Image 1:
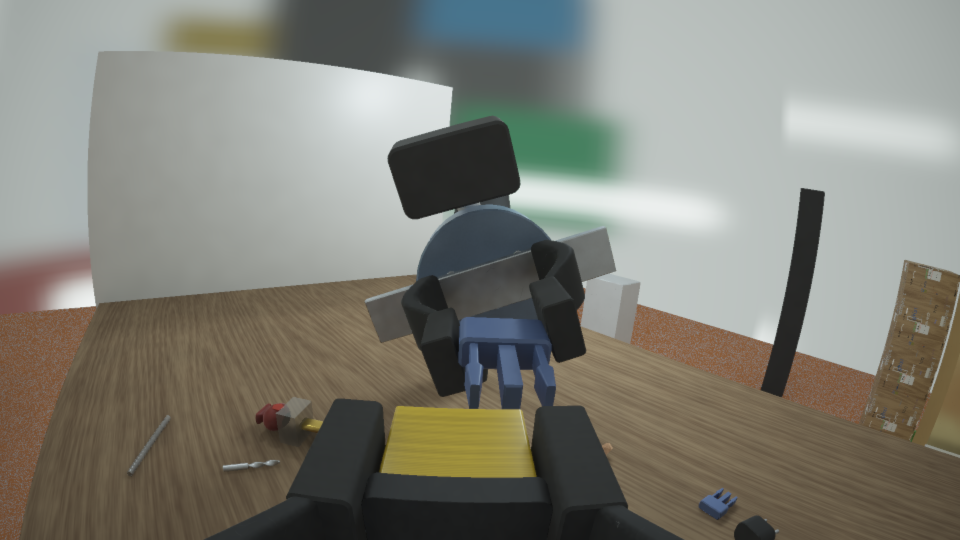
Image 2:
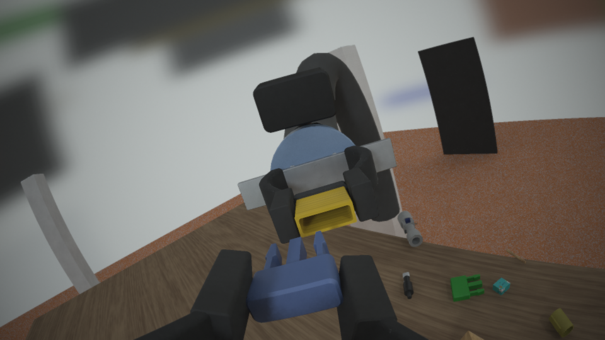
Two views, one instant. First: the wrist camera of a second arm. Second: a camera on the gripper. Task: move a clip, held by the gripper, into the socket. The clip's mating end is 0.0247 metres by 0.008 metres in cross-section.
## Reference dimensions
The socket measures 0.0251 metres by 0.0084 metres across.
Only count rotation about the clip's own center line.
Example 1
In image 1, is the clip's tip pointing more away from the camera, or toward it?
Toward
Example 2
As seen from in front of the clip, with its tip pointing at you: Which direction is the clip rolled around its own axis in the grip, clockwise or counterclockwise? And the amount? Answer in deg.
20° clockwise
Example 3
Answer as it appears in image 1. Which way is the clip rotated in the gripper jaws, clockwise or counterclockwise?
Clockwise
